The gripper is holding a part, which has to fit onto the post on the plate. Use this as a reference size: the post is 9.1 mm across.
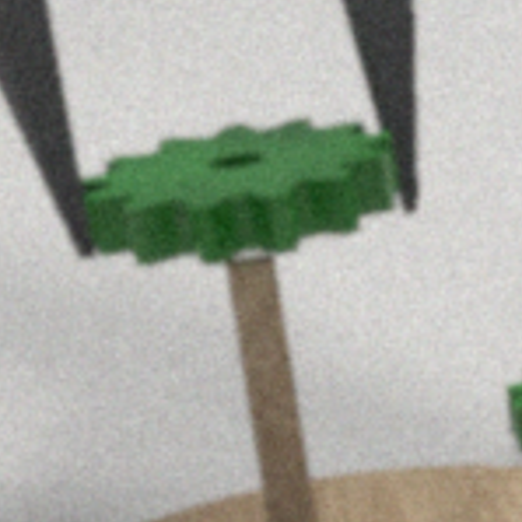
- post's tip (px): (250, 261)
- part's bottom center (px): (247, 217)
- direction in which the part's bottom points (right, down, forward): [0.09, 0.92, 0.38]
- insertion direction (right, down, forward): [0.07, 0.94, 0.33]

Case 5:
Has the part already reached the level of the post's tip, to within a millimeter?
no
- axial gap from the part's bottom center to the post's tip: 9.1 mm
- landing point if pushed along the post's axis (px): (255, 266)
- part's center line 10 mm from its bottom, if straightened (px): (238, 163)

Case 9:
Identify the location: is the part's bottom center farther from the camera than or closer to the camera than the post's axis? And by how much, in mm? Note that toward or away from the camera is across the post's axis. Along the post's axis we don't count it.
Unclear from this view: somewhere between 14.0 mm closer and 3.0 mm closer. I'd look again from closer, or from another side.

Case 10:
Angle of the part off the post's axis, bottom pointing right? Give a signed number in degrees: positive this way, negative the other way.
1

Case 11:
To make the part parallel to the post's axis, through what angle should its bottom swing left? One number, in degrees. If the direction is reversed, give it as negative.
1

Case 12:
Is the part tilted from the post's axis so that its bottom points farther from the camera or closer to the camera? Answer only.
farther

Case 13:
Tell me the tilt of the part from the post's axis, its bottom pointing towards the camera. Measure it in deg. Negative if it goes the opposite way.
-2
